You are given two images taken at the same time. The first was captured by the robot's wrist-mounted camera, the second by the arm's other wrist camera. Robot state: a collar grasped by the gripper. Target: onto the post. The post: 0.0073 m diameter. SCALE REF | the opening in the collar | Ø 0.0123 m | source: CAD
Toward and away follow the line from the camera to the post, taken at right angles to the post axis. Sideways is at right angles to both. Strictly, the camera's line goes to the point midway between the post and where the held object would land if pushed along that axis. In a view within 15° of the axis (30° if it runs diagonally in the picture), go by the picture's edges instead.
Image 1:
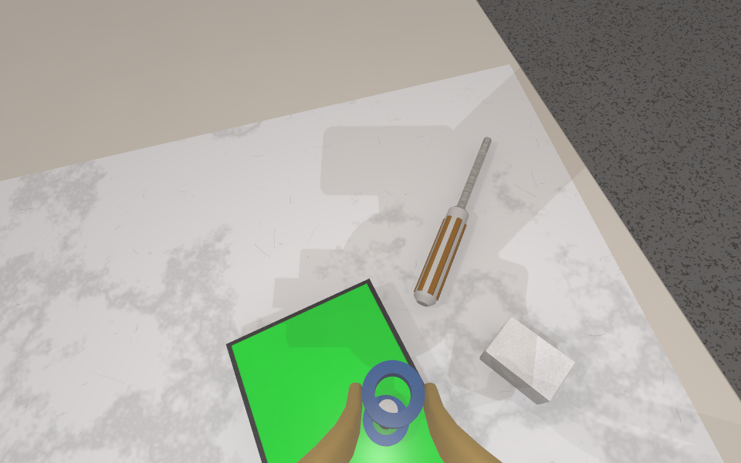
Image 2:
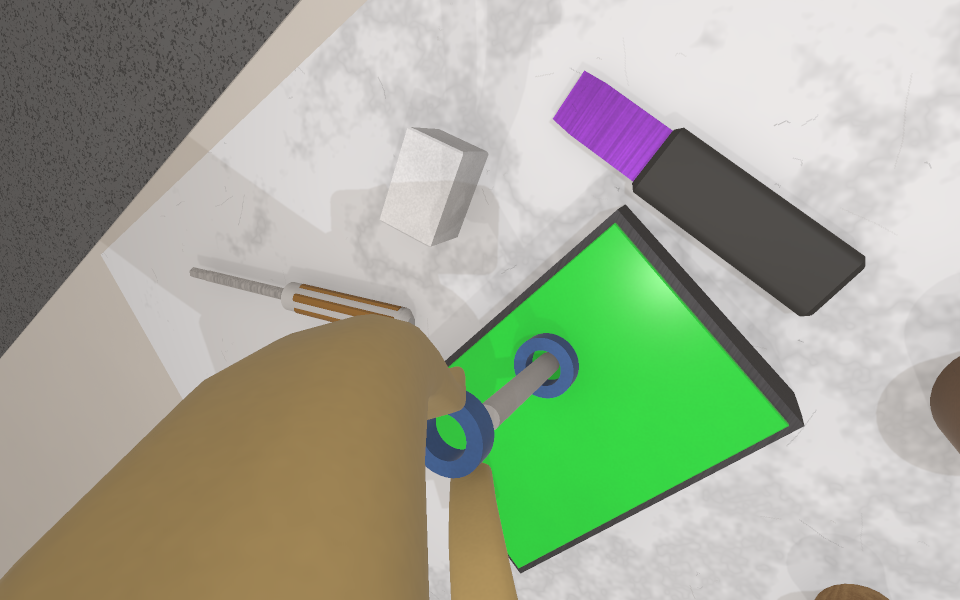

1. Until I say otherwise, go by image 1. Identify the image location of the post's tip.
(387, 410)

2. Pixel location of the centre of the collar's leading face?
(392, 395)

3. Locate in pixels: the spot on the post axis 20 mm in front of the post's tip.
(388, 403)

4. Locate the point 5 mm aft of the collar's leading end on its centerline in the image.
(393, 393)

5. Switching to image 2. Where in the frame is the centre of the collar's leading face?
(456, 426)

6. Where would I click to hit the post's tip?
(487, 417)

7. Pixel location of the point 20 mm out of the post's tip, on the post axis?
(448, 452)

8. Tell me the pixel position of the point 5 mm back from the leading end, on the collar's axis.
(446, 434)

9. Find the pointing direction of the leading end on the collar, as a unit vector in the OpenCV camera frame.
[0.45, -0.19, 0.87]

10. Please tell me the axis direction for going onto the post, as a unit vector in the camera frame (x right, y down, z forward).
[0.45, -0.19, 0.87]

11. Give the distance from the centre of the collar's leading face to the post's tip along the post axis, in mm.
8.5 mm

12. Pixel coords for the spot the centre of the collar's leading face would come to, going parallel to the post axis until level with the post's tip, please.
(472, 413)

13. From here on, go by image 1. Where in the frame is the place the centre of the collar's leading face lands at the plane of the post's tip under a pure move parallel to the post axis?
(392, 398)

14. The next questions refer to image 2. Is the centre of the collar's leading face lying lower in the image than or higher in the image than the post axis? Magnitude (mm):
higher, 3.3 mm

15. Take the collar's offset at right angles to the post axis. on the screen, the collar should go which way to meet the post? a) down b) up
a

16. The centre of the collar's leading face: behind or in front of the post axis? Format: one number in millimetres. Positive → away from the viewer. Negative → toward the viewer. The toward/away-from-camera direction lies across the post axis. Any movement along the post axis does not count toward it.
2.6

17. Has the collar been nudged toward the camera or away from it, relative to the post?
Away from it
